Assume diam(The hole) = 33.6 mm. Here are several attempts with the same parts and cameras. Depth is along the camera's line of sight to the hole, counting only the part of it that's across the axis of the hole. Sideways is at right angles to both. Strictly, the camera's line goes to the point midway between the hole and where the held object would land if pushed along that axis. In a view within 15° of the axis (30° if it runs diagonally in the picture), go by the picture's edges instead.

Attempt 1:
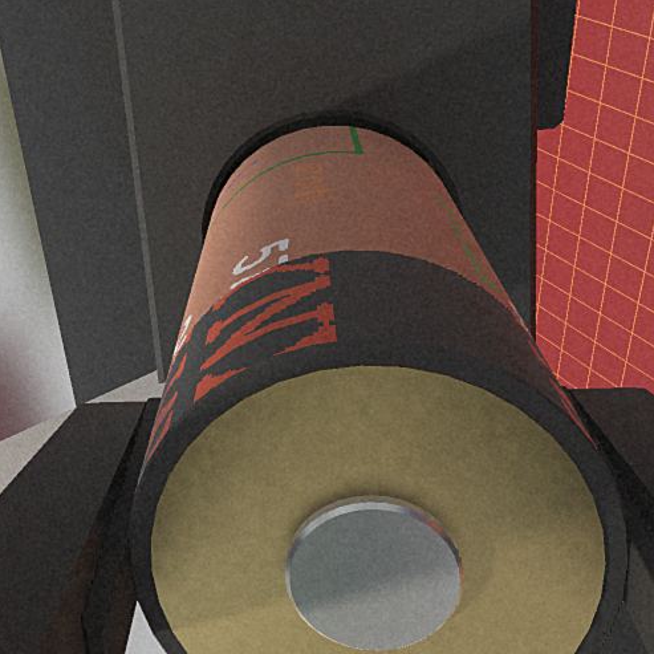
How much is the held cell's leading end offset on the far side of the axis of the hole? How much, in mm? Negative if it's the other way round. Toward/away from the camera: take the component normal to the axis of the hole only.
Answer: 0.0

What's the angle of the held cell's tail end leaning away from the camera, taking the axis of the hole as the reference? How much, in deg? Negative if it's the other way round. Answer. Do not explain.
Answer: 0
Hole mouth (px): [331, 237]
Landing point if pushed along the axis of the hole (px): [331, 237]

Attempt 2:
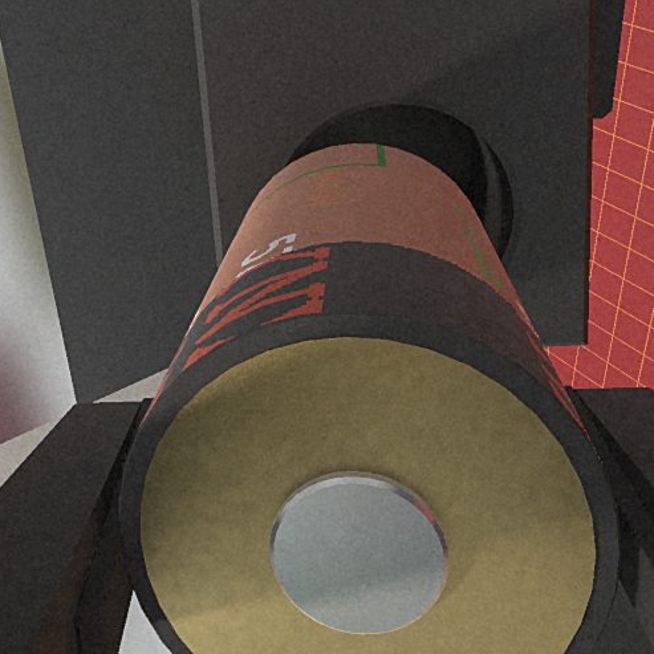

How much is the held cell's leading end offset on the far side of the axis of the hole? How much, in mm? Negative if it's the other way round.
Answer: 0.9

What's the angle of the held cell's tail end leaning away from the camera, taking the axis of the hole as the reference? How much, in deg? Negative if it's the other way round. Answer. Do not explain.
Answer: -5
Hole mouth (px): [395, 220]
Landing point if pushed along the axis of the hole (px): [354, 236]

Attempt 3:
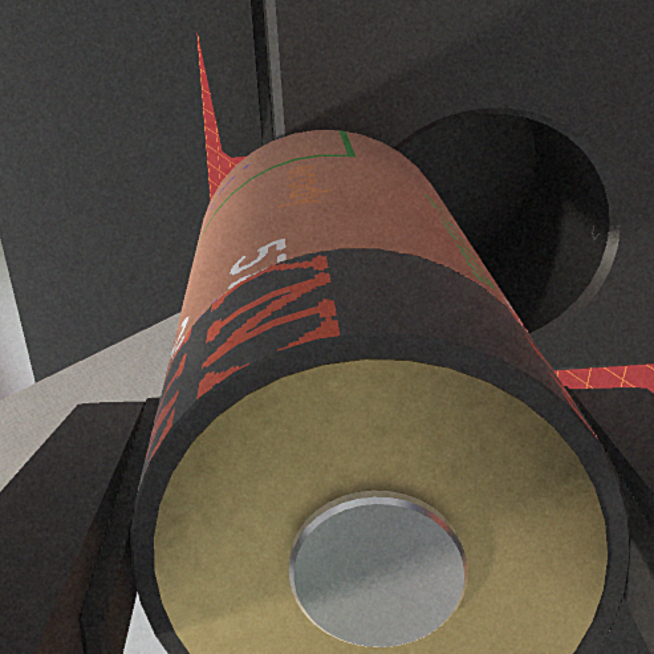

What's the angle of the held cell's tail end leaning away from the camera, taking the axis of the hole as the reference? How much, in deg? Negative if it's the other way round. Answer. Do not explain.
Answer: -4
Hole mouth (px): [484, 237]
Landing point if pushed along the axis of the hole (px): [322, 246]

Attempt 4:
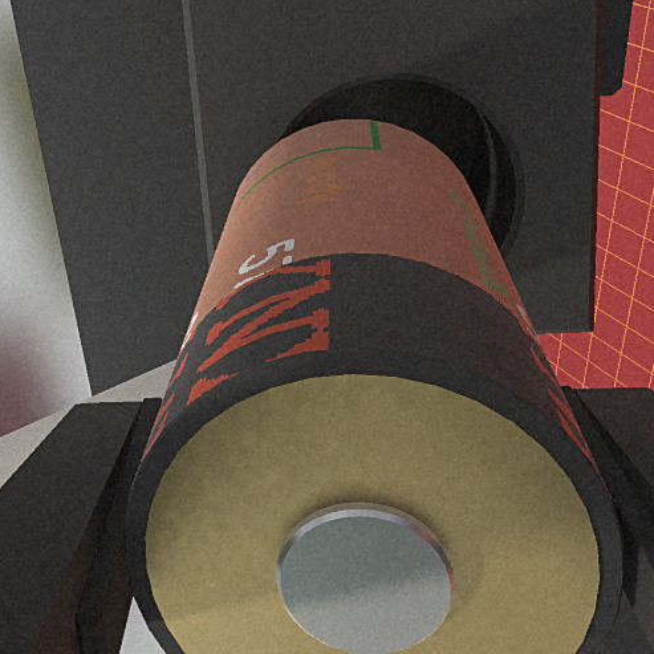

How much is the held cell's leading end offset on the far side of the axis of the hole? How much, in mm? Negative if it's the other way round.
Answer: 2.0

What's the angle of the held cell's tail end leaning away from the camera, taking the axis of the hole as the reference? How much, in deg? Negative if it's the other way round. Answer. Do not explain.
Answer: 0
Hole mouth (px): [392, 200]
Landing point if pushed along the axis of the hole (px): [349, 222]

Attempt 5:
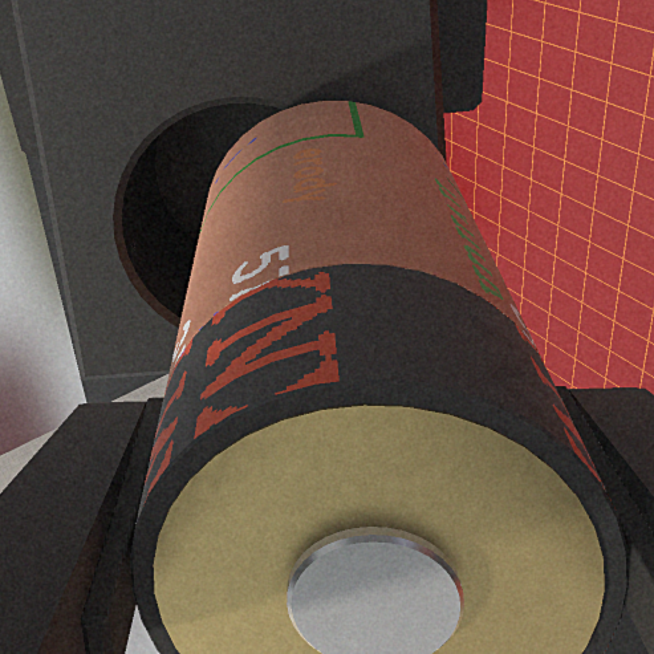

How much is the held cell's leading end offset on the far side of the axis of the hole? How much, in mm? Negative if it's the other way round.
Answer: -1.7

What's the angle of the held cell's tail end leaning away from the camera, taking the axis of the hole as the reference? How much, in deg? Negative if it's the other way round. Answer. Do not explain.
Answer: 5
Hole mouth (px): [242, 226]
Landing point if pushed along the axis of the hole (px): [330, 216]

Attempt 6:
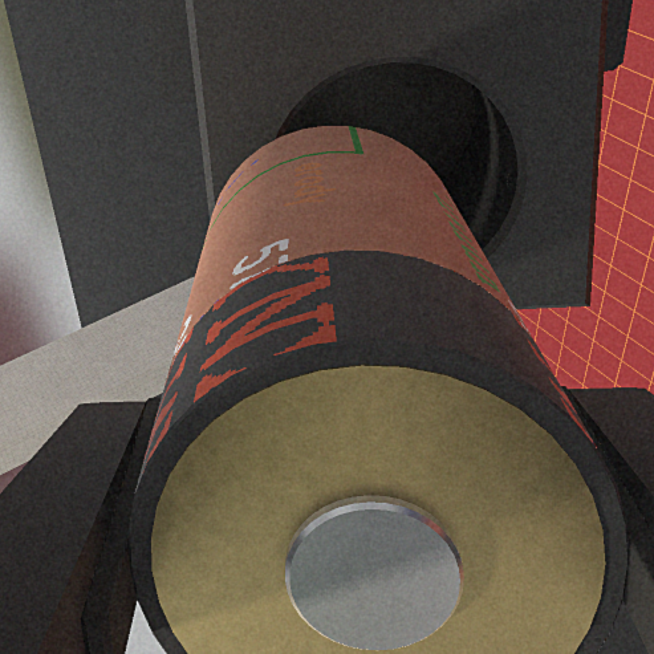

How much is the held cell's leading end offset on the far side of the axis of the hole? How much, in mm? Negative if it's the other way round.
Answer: 3.8

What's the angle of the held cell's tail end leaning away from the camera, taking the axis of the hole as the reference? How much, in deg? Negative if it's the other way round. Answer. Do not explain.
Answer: -5
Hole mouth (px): [394, 182]
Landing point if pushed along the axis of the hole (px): [329, 219]

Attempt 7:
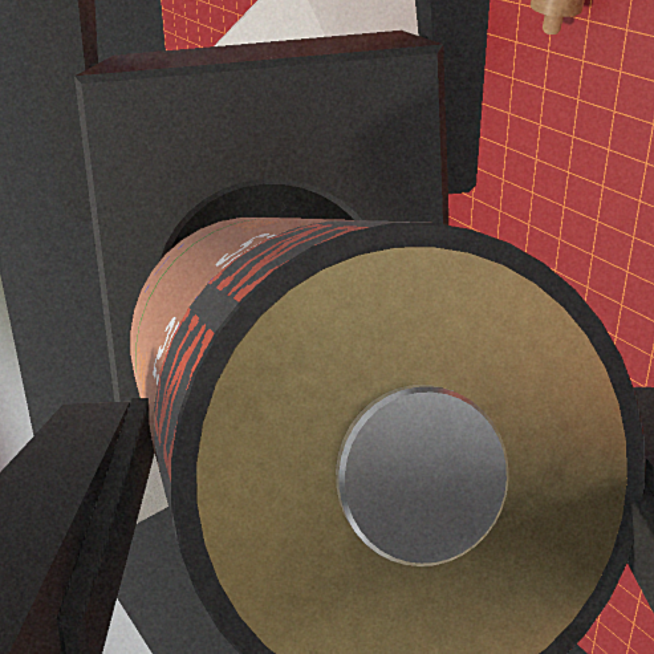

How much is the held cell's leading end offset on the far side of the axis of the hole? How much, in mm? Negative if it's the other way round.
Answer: 0.6

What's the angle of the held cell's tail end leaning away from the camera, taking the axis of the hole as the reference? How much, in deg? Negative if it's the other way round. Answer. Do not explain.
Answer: -15
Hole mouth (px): [271, 291]
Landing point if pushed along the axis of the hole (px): [252, 295]

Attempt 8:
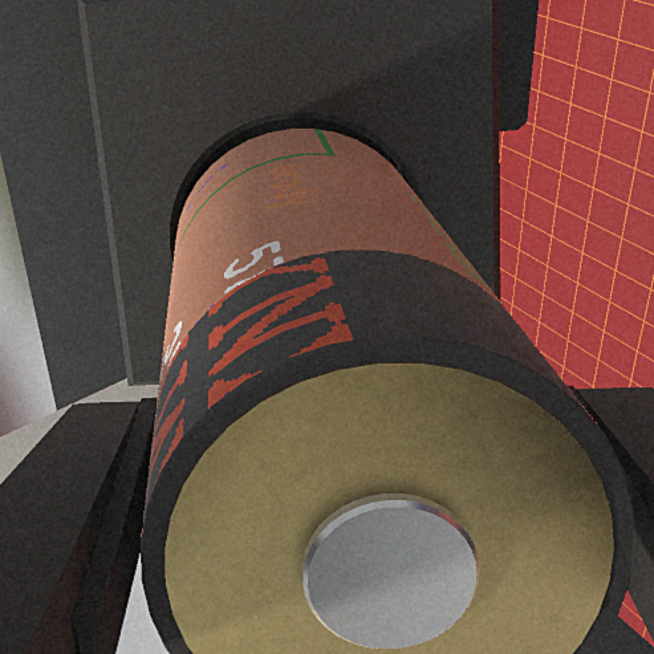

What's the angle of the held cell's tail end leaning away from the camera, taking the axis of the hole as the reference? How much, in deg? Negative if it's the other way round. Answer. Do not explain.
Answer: 0
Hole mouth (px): [298, 239]
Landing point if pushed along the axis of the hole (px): [298, 239]
